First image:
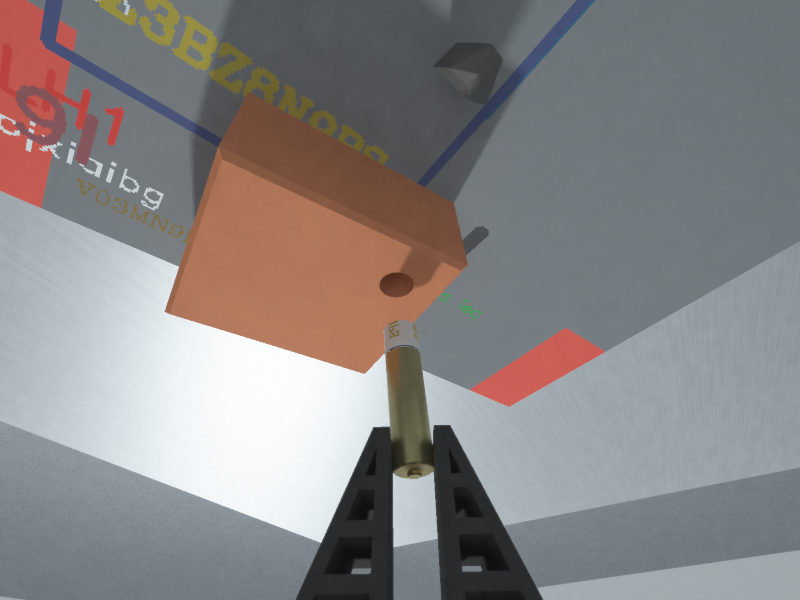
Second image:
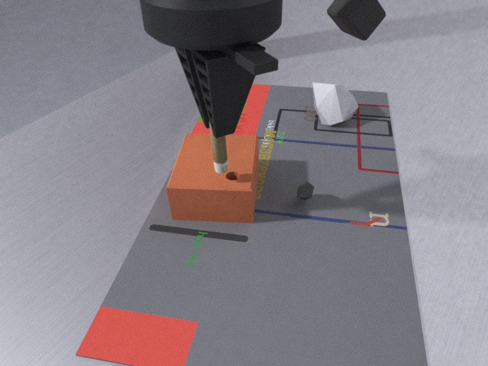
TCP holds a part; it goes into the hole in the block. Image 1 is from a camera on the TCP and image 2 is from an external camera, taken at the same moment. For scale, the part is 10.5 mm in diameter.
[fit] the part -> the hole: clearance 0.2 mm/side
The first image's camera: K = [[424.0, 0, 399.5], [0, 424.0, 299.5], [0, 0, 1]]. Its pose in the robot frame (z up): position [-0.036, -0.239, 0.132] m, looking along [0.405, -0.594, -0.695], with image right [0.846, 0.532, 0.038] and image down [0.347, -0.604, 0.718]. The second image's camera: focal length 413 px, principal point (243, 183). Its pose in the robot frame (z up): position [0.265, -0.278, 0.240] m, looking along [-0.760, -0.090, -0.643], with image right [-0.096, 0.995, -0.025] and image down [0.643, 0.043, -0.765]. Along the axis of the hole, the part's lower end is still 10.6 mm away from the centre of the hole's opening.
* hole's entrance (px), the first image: (396, 285)
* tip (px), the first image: (400, 329)
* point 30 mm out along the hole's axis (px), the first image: (400, 363)
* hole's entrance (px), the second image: (232, 175)
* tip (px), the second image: (221, 169)
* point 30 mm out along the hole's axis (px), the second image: (230, 144)
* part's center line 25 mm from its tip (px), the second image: (218, 143)
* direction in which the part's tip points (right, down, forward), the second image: [0.04, 0.73, 0.68]
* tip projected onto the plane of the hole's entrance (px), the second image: (222, 179)
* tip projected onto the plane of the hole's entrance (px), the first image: (399, 305)
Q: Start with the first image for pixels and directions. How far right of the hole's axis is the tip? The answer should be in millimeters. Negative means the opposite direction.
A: 0
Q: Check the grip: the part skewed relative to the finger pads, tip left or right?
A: left
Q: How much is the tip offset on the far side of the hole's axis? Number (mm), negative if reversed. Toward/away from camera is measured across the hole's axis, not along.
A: 9
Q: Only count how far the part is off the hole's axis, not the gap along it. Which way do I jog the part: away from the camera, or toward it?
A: toward
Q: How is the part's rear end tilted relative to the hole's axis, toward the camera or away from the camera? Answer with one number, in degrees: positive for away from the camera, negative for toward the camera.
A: 2
